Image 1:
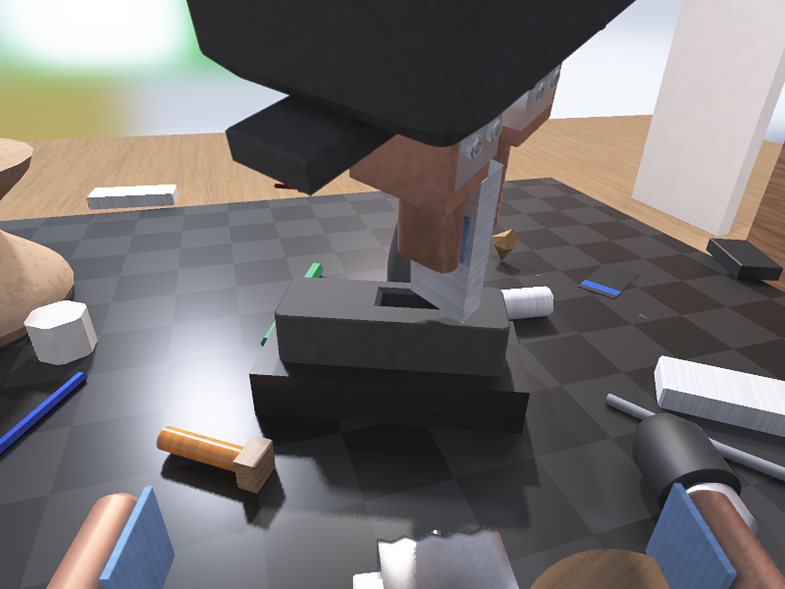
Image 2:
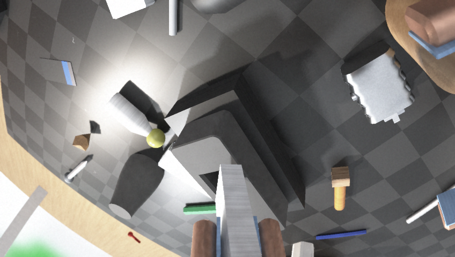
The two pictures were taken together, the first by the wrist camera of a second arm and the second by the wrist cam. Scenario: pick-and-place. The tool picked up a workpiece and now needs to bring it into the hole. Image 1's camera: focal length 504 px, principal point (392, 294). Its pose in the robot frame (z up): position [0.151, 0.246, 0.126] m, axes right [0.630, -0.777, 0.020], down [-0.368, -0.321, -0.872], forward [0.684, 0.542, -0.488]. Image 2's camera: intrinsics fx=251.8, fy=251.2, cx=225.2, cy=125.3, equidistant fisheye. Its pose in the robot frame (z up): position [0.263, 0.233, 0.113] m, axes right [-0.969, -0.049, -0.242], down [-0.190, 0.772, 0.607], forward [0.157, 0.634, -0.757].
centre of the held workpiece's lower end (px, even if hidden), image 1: (444, 299)
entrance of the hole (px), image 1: (413, 298)
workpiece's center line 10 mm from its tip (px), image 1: (445, 280)
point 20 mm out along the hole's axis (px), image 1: (415, 246)
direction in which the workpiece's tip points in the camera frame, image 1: [0.03, 0.64, 0.77]
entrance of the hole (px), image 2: (223, 189)
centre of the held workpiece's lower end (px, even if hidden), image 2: (227, 181)
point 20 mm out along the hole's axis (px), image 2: (212, 221)
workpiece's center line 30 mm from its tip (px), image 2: (234, 234)
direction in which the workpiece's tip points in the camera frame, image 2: [-0.08, -0.47, 0.88]
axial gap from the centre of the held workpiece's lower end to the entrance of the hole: 6.0 mm
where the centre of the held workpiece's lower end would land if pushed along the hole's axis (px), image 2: (230, 172)
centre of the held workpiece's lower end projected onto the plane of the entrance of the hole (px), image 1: (442, 315)

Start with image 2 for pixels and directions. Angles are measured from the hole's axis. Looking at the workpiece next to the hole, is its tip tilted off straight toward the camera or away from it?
Its tip is tilted off away from the camera.

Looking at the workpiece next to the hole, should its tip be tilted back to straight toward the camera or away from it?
Its tip should be tilted back toward the camera.

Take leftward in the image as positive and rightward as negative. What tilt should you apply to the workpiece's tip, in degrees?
-16°

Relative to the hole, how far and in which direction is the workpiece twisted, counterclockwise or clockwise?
It's twisted 38° clockwise.

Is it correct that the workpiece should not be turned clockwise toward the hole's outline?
Yes

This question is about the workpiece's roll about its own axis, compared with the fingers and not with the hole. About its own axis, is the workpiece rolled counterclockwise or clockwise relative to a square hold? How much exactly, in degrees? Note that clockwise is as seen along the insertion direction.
clockwise, 6 degrees

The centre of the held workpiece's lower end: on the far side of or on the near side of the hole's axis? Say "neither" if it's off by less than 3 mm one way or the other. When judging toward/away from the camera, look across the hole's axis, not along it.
near side

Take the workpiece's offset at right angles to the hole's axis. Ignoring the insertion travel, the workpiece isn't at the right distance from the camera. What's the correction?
Move it farther from the camera.
